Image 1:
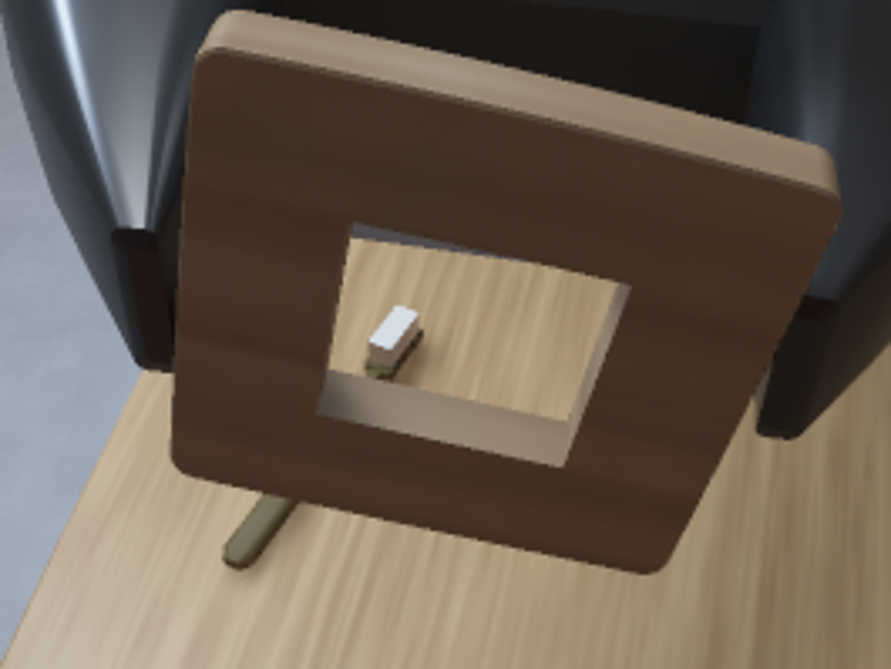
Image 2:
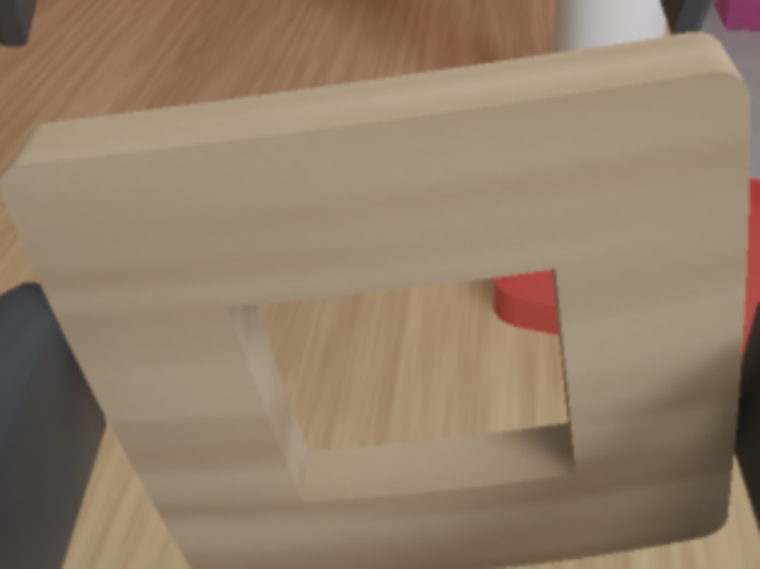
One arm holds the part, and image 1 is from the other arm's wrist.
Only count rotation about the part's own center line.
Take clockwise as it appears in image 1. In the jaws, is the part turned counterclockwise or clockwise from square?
clockwise
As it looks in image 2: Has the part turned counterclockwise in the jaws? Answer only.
yes
